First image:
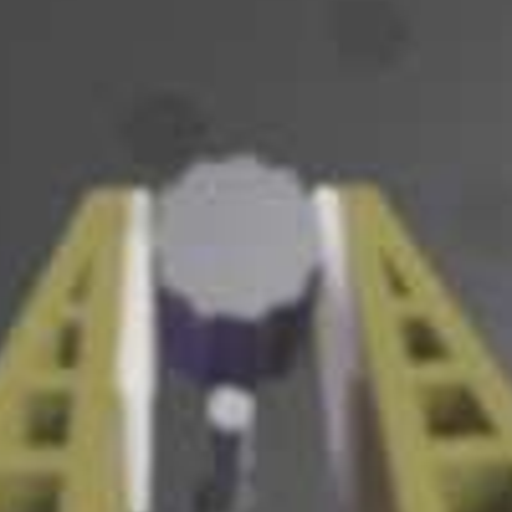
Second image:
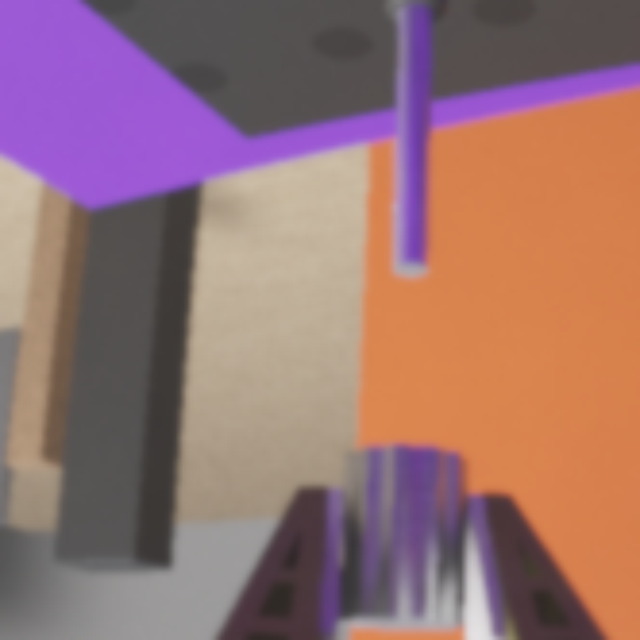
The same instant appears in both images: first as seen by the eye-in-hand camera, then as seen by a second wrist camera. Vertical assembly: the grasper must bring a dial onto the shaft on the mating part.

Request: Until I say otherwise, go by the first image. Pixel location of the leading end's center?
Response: (233, 320)
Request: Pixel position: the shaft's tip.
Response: (230, 407)
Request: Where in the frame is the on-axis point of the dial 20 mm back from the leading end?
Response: (236, 247)
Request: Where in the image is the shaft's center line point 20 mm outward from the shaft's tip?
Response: (233, 353)
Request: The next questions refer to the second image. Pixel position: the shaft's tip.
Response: (410, 270)
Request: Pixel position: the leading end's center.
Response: (405, 458)
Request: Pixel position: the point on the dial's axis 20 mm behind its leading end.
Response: (400, 604)
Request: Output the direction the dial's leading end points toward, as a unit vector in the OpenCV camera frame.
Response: [0.04, -0.95, 0.31]
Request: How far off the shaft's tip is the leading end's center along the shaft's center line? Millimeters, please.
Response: 27.2 mm
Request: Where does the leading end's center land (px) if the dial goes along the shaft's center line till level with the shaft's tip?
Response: (410, 273)
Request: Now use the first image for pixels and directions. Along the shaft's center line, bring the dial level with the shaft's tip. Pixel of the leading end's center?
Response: (230, 398)
